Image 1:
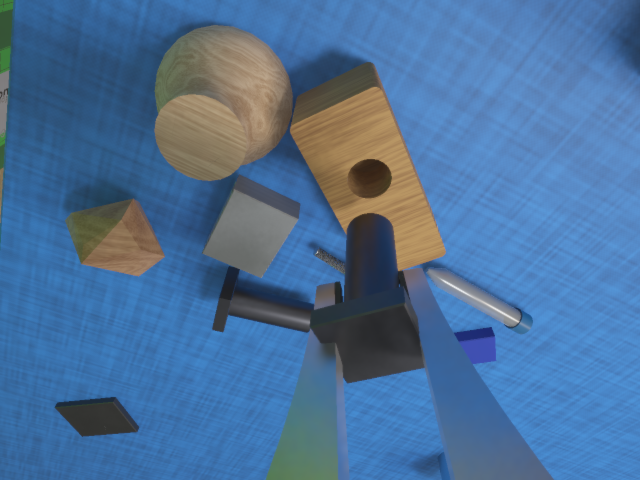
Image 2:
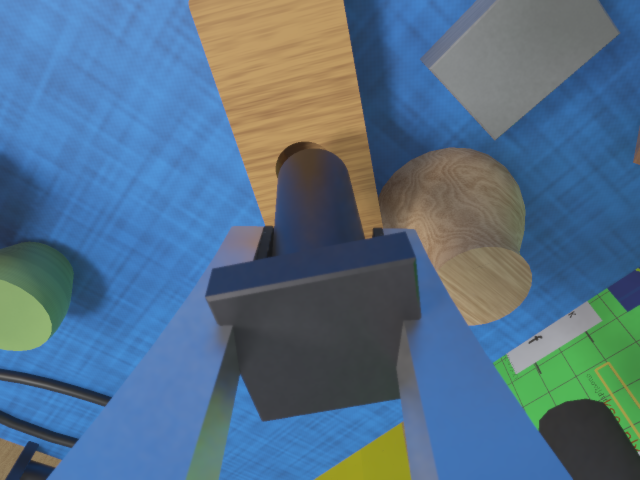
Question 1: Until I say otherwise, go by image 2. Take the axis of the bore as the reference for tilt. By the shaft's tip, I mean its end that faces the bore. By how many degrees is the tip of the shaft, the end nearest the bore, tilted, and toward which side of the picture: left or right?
2.9° to the left
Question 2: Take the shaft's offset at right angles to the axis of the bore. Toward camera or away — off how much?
9 mm toward the camera.
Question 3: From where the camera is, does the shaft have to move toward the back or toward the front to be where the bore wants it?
back
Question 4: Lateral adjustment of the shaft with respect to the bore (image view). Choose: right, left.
Left
